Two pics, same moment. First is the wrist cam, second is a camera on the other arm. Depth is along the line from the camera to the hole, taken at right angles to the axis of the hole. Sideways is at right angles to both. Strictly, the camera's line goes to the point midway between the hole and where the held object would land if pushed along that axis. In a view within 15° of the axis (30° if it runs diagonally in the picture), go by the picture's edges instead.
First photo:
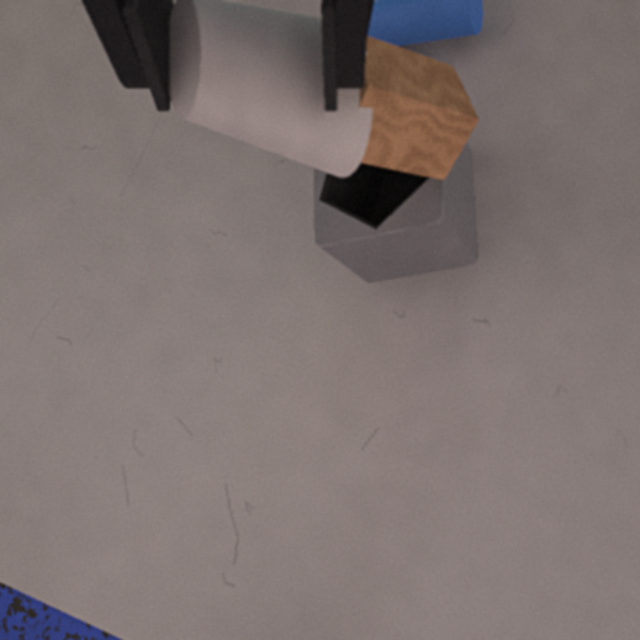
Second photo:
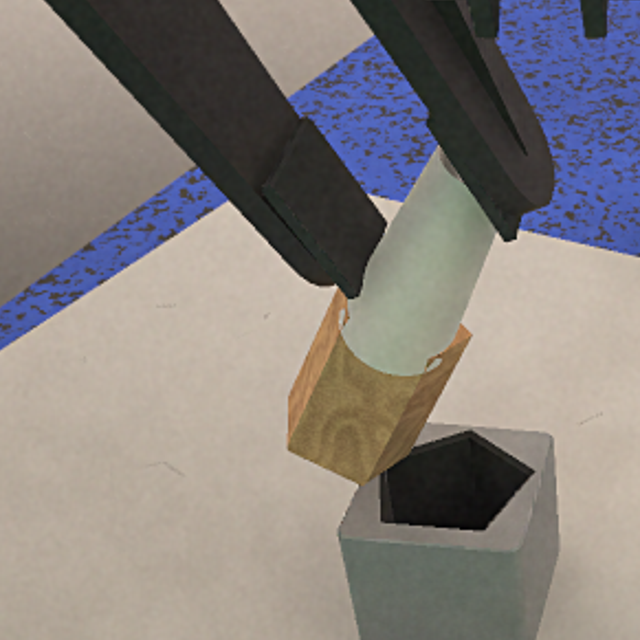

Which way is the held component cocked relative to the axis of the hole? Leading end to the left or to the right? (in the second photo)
Left

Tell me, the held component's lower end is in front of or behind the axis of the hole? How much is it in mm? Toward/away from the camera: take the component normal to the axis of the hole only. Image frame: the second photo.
Behind, 5.8 mm

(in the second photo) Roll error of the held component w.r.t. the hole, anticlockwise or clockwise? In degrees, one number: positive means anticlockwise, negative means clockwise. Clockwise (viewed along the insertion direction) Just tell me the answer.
1

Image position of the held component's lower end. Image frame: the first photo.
(438, 126)

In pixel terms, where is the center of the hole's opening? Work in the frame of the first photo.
(374, 168)

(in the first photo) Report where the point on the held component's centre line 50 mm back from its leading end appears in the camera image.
(233, 69)

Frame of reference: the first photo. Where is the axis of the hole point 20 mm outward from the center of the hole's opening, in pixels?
(337, 126)

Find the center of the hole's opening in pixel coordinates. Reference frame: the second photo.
(450, 481)

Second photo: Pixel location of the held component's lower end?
(341, 440)

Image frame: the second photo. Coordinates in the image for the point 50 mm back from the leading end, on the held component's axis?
(454, 211)

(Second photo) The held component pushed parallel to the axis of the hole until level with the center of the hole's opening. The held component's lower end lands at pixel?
(348, 476)

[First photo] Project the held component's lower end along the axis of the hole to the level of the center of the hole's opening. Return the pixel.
(450, 144)
